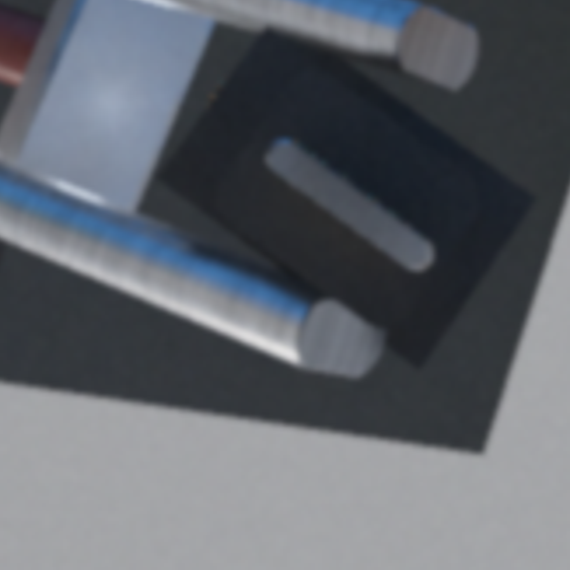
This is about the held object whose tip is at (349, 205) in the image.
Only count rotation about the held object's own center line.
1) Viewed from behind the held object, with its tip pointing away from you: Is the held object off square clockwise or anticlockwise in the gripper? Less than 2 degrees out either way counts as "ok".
anticlockwise
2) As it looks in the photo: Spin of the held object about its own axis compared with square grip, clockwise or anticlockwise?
clockwise
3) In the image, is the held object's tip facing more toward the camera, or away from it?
toward
